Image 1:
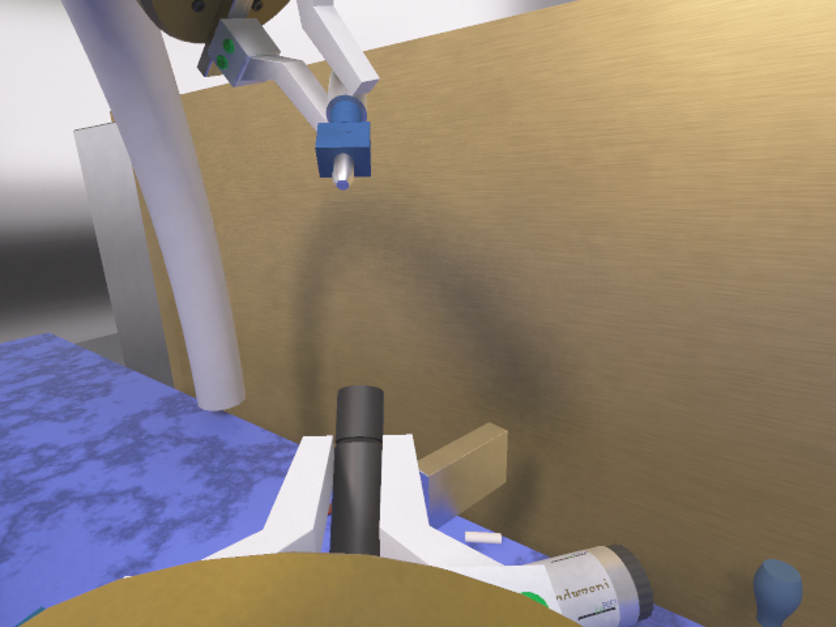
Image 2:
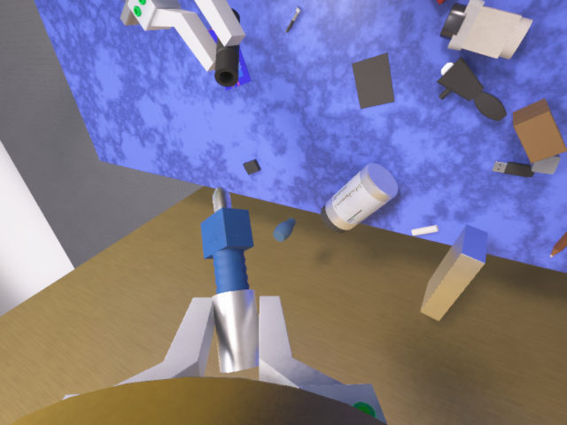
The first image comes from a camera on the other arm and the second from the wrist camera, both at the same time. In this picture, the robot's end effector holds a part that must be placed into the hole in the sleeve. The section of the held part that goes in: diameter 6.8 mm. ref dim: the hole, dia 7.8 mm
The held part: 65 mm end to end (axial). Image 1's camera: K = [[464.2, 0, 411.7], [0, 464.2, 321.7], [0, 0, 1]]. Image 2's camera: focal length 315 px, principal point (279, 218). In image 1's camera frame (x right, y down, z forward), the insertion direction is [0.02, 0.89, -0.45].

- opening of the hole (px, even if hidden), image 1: (360, 392)
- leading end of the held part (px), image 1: (342, 184)
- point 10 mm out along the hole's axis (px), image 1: (361, 357)
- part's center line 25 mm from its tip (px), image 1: (345, 139)
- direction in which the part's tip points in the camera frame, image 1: [0.05, 0.81, -0.59]
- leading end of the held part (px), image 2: (220, 189)
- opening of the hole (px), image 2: (226, 77)
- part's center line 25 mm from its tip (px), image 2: (228, 250)
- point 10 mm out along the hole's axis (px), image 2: (225, 93)
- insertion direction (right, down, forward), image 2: [-0.03, -0.92, 0.38]
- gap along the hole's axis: 67.5 mm
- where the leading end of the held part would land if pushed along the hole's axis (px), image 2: (226, 64)
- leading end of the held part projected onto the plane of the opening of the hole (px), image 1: (331, 388)
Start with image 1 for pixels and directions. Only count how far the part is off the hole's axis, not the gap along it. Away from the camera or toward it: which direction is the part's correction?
Away from the camera.
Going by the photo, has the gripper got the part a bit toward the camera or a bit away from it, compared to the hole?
A bit toward the camera, 3.1 mm.
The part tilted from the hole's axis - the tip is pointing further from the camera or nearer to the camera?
nearer
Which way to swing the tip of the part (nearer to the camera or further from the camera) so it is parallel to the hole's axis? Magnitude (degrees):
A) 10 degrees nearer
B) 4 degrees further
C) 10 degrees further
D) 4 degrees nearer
C
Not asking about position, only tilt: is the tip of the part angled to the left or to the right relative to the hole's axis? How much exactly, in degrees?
0 degrees
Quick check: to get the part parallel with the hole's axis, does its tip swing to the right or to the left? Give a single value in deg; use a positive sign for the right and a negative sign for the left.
0
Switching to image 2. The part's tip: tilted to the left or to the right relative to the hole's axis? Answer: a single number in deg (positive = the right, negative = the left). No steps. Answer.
-9
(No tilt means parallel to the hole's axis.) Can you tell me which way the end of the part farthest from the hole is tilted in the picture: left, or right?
Right
